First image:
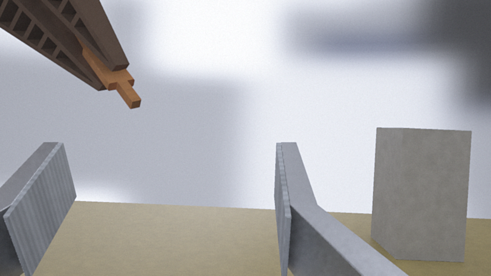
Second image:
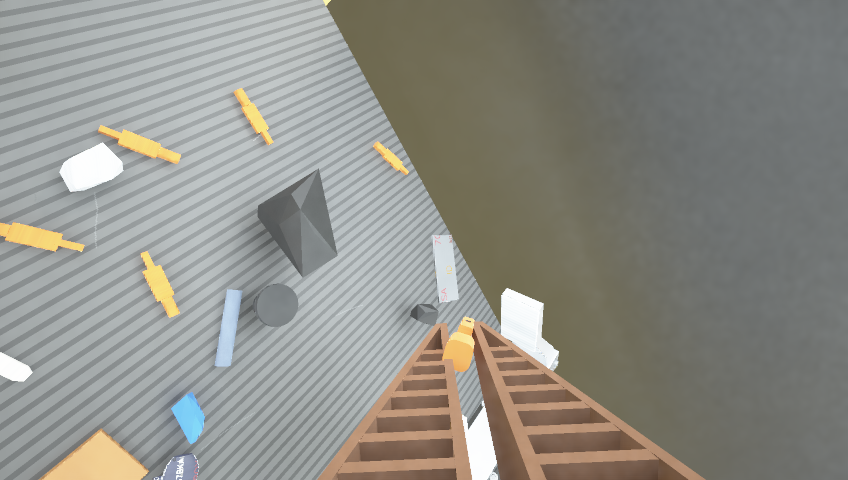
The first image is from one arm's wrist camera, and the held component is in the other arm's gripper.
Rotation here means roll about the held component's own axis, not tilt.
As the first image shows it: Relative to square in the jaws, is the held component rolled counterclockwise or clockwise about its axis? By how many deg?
counterclockwise, 19 deg
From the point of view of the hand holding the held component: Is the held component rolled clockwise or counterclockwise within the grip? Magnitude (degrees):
clockwise, 19 deg
